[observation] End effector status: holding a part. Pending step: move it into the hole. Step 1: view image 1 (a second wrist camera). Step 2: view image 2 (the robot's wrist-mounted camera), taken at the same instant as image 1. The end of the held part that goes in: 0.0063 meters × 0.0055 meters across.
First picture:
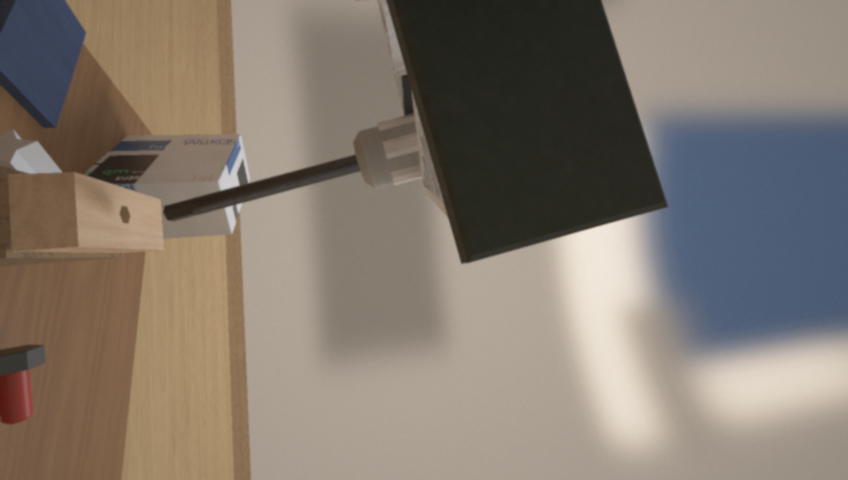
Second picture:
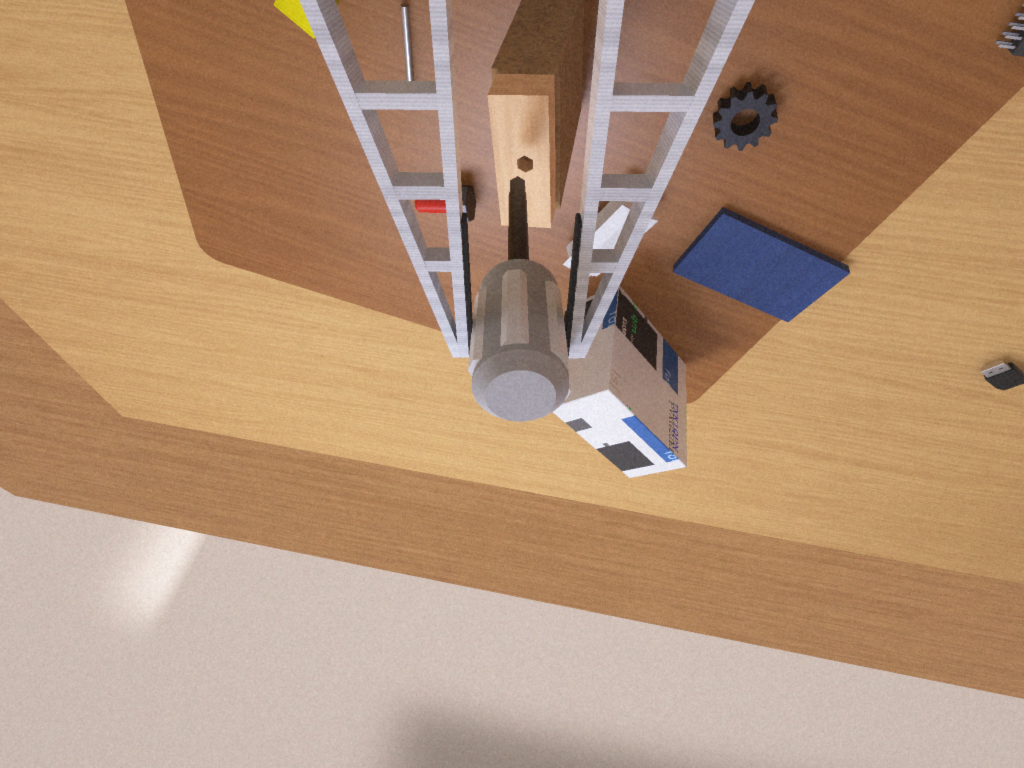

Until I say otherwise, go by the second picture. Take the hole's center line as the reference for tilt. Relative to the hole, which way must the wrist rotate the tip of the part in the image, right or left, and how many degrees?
Right, 7 degrees
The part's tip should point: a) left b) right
b
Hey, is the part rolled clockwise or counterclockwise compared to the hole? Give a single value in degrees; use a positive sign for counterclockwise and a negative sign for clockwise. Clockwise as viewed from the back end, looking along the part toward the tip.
-4
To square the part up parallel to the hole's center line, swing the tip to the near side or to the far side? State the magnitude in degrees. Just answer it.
14 degrees to the near side
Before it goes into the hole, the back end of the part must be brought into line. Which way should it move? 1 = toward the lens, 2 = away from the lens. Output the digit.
2
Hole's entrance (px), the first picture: (125,214)
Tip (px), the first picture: (167,214)
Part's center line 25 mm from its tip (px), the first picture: (236,195)
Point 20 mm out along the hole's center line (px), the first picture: (188,211)
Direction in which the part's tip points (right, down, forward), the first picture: [-0.96, 0.27, -0.03]
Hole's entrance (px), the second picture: (525,164)
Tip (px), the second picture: (517,184)
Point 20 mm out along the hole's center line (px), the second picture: (515,195)
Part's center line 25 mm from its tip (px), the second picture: (517,214)
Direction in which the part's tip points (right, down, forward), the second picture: [0.00, -0.67, 0.74]
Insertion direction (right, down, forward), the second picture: [0.18, -0.79, 0.58]
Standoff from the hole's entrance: 13.3 mm
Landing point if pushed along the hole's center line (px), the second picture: (523,163)
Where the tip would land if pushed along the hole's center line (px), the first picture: (125,216)
